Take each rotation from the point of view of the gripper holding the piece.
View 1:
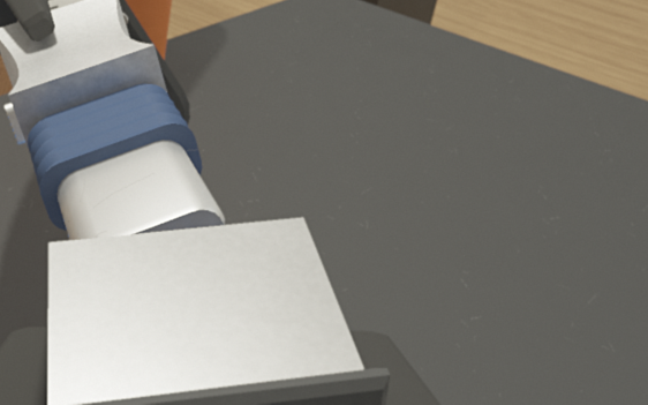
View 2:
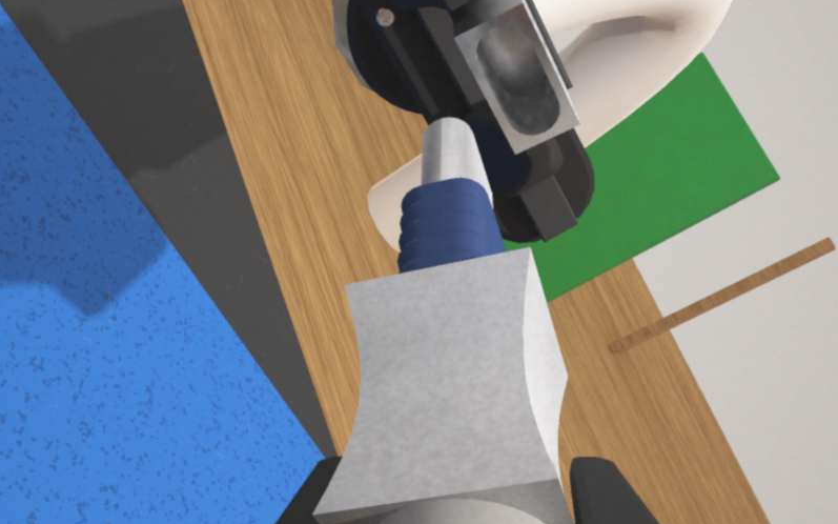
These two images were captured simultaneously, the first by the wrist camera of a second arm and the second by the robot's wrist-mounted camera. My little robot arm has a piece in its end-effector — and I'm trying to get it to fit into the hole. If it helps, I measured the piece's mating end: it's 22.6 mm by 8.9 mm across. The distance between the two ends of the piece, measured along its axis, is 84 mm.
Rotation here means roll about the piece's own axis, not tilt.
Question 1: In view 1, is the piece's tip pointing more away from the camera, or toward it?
toward

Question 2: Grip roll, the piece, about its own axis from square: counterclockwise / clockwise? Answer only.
counterclockwise

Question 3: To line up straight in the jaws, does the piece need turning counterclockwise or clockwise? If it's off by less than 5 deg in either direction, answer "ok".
clockwise
